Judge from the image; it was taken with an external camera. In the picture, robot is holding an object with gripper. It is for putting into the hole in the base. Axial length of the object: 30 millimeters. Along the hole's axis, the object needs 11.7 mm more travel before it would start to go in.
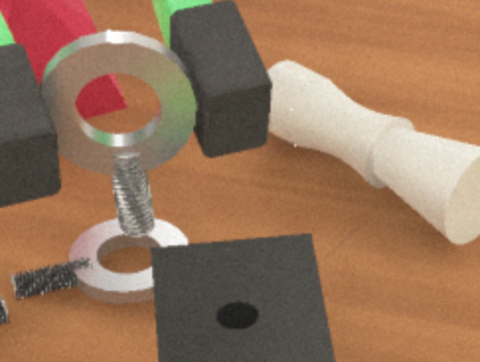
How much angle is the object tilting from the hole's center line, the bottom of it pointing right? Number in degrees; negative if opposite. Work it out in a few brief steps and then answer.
Bottom at x=137, y=227
30 mm back along its center line: x=107, y=37
If it were straight, that would be at x=113, y=39
The difference has a component of 6.1 px left
At about 8.02 px/mm, that's 6.1 / 8.02 = 0.8 mm
Its back end leans asin(0.8 / 30) = 2° that way, so its bottom points right
=> 2
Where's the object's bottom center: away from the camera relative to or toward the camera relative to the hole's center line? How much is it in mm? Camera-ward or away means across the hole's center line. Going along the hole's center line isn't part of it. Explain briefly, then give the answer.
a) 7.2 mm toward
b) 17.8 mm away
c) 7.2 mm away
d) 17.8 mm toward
Bottom at x=137, y=227, hole at x=237, y=315
Gap along the axis ≈ 11.7 mm
Pushed straight in, it lands at x=146, y=291
Its miss has a component of 32.5 px away from the camera
Scale that way ≈ 4.53 px/mm
Offset = 32.5 / 4.53 = 7.2 mm
=> c
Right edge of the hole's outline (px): x=258, y=313
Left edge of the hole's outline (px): x=216, y=317
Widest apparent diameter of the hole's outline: 43 px
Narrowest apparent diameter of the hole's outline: 28 px
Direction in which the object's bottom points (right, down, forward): [0.01, 0.74, 0.67]
